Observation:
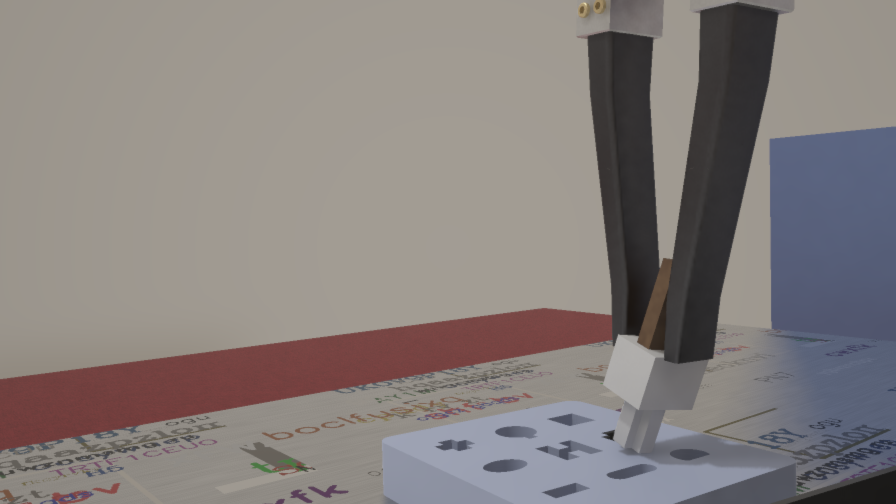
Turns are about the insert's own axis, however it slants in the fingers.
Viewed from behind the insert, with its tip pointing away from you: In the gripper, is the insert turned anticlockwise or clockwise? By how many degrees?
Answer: 0°
